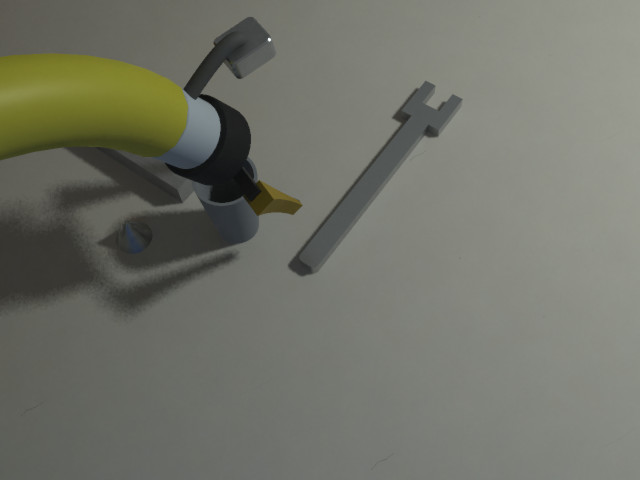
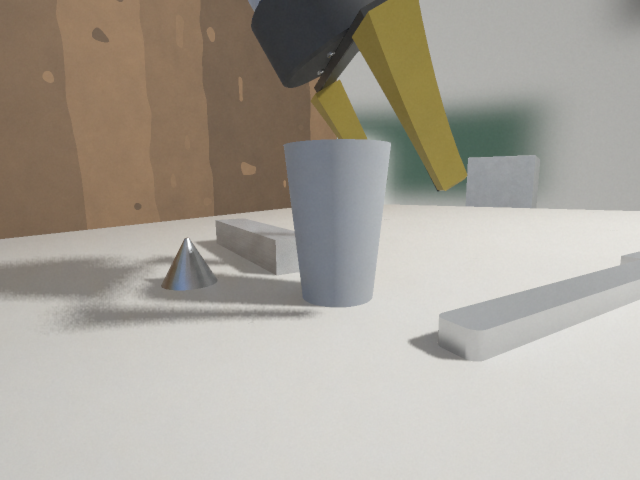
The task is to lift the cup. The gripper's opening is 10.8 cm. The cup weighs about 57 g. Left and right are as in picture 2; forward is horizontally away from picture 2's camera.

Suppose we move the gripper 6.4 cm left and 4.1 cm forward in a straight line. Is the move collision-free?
No.
